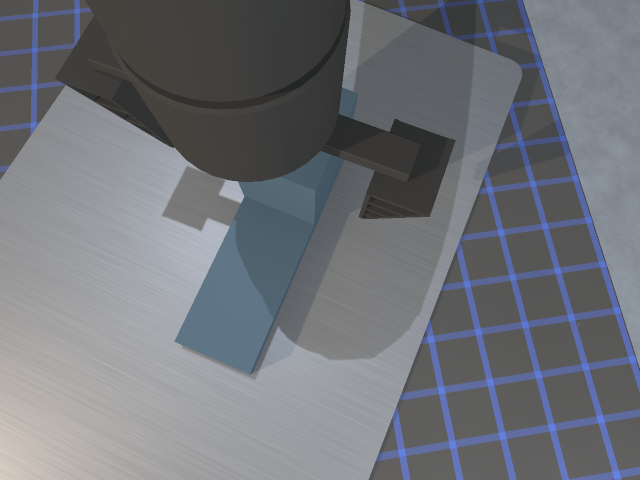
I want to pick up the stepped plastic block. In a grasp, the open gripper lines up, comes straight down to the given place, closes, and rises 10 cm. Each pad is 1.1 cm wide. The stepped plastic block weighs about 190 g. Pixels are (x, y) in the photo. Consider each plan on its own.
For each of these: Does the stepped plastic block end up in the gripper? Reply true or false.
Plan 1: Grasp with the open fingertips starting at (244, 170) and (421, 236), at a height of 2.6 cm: true
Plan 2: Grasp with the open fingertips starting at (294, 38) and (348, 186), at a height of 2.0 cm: false
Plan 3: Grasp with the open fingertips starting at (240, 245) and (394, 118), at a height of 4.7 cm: false
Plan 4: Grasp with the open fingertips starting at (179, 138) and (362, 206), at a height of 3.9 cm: true
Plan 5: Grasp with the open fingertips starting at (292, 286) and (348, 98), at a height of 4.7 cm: true
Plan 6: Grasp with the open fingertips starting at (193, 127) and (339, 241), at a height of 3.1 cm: true
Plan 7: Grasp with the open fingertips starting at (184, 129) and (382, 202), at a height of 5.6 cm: true
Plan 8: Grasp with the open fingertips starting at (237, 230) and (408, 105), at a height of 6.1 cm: false
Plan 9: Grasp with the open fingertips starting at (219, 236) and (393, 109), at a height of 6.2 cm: false
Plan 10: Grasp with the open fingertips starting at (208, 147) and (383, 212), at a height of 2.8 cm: true
